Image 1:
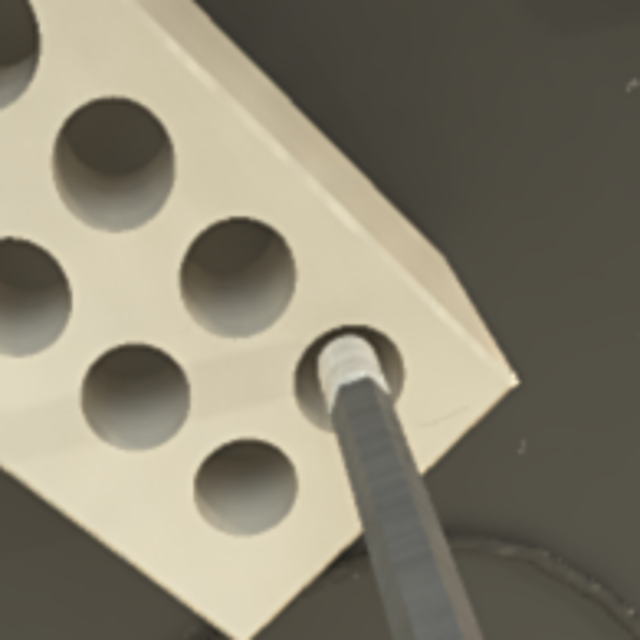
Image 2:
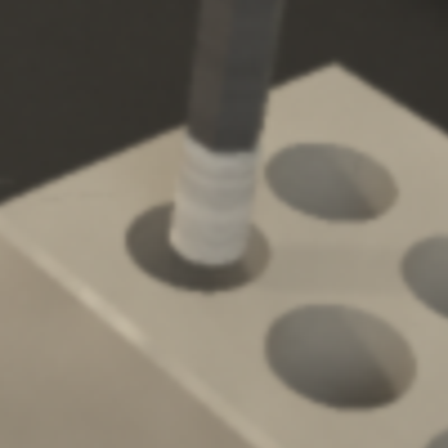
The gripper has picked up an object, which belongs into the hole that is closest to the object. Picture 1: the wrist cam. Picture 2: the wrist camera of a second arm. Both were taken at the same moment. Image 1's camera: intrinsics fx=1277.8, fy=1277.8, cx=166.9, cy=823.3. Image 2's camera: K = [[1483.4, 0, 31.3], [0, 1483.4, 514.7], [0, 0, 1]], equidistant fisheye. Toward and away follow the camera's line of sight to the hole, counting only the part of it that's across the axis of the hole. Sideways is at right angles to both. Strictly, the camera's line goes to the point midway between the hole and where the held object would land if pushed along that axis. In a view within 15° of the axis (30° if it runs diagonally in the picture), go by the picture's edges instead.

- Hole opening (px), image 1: (348, 380)
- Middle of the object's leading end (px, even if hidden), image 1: (345, 362)
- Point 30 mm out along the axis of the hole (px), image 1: (383, 483)
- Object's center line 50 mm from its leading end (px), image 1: (409, 554)
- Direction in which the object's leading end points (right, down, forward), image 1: [-0.02, -0.65, 0.76]
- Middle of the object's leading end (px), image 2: (207, 248)
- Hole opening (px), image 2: (198, 245)
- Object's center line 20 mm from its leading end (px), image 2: (232, 74)
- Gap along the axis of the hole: 2.4 mm
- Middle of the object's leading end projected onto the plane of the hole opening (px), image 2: (204, 267)
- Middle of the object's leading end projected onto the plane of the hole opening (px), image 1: (343, 355)
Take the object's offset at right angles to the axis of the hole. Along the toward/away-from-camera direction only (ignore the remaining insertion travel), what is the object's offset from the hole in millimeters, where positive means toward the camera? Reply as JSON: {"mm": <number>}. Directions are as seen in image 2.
{"mm": 3.3}
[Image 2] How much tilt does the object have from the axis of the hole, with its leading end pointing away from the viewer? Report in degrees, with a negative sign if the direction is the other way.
0
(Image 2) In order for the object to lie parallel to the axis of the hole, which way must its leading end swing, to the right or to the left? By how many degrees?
0°
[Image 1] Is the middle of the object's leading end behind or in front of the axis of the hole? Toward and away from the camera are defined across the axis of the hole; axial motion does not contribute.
In front
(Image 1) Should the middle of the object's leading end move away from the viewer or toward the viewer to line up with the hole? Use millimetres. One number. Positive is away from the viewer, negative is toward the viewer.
3.4
